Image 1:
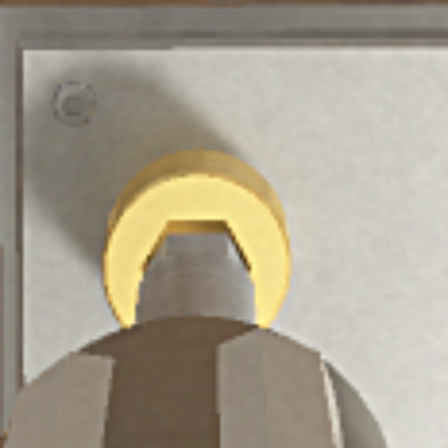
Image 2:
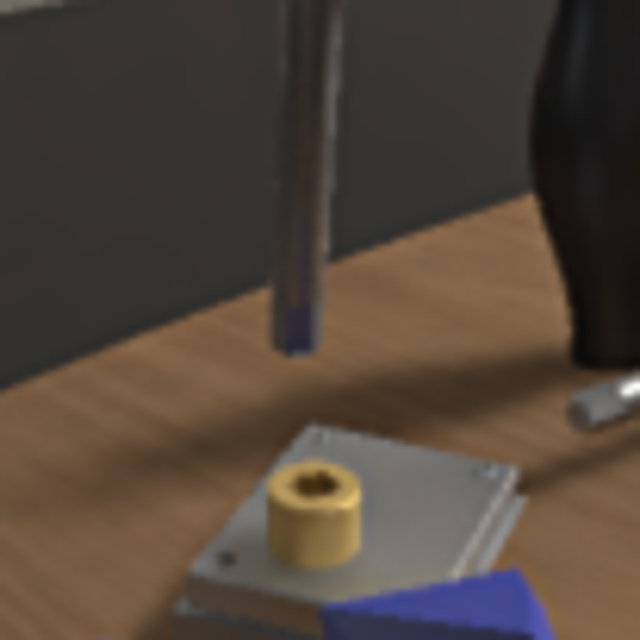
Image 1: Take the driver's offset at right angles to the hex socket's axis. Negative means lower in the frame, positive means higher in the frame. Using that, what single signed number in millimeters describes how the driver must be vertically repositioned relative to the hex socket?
-4.1 mm
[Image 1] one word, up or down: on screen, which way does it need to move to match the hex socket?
down
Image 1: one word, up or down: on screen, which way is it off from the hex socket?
up
